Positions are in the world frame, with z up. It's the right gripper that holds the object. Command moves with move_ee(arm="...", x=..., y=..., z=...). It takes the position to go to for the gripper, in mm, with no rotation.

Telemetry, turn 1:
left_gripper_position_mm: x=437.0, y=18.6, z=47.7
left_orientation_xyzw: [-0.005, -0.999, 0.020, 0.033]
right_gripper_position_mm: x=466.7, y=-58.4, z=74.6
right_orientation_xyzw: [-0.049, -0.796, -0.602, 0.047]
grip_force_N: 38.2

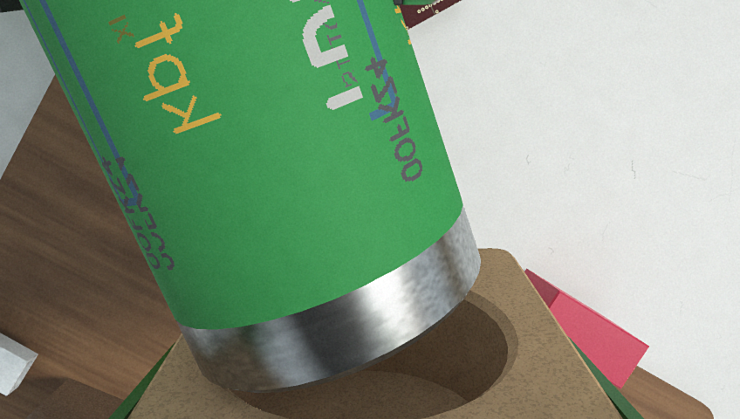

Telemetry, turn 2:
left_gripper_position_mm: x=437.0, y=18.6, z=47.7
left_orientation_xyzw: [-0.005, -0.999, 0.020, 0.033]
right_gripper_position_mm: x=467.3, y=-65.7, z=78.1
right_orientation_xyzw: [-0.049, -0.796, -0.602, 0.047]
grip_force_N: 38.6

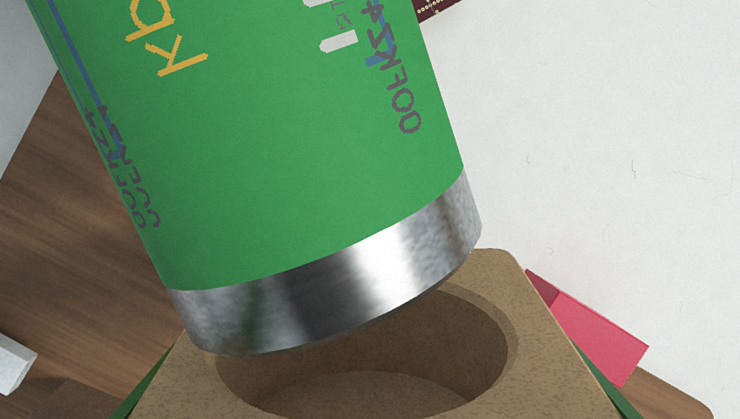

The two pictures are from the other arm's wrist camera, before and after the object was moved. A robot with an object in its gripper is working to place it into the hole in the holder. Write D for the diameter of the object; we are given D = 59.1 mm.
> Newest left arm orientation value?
[-0.005, -0.999, 0.020, 0.033]
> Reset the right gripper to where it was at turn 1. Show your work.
Now at x=467.3, y=-65.7, z=78.1
Move by x=-0.6, y=7.3, z=-3.5
x: 467.3 - 0.6 = 466.7
y: -65.7 + 7.3 = -58.4
z: 78.1 - 3.5 = 74.6
Answer: move_ee(arm="right", x=466.7, y=-58.4, z=74.6)
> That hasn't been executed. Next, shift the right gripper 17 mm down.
move_ee(arm="right", x=467.3, y=-65.7, z=61.1)
